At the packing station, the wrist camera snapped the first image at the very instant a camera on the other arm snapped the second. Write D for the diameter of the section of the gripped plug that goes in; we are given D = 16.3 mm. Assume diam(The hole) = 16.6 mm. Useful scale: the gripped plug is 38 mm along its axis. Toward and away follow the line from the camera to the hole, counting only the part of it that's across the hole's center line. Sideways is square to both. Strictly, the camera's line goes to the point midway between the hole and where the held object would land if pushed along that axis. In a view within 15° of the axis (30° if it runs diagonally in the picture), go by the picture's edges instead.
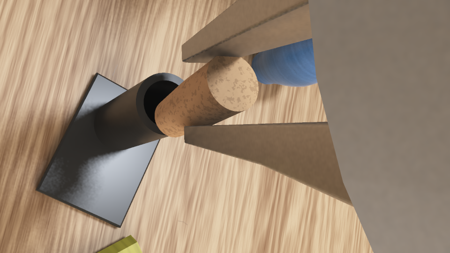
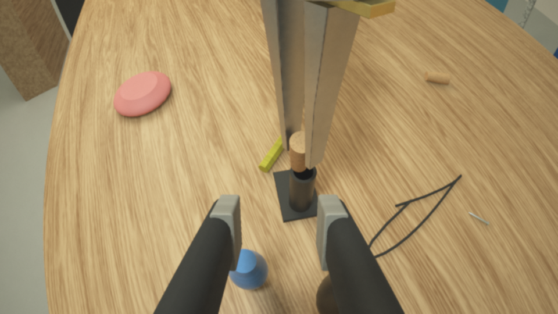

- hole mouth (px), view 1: [166, 103]
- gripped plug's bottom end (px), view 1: [172, 118]
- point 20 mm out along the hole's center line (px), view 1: [189, 93]
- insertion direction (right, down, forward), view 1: [-0.46, 0.12, 0.88]
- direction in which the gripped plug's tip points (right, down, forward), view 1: [-0.53, 0.25, 0.81]
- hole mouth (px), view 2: [303, 171]
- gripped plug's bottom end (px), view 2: [298, 164]
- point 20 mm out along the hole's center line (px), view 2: [304, 157]
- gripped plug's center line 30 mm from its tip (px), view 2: [301, 147]
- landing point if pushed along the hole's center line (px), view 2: [298, 167]
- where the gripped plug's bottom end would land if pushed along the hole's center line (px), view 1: [168, 119]
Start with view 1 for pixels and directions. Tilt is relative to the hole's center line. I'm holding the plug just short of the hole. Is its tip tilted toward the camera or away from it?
Toward the camera.
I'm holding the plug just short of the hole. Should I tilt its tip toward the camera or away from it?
Away from the camera.
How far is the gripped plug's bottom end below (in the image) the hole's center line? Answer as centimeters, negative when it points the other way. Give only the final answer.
+0.53
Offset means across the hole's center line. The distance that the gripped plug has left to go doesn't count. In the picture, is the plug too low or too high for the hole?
It's too low in the picture.
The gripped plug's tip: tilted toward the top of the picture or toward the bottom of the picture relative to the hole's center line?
down
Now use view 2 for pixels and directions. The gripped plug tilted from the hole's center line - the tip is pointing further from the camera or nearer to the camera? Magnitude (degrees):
further, 9 deg
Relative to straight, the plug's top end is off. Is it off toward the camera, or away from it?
toward
